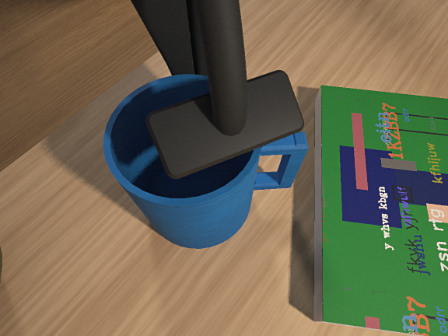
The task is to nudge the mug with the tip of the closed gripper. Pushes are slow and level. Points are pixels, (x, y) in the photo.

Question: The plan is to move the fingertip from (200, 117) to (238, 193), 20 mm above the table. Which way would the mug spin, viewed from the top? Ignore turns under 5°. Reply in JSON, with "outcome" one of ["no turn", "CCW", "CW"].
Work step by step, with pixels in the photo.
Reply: In the photo, it goes mostly down.
The center of mass is at (203, 175). Projected to the push's height, it's at (205, 186).
The push's line passes right of the center of mass.
Pushing down, right of the center of mass, turns it clockwise.
Answer: {"outcome": "CW"}
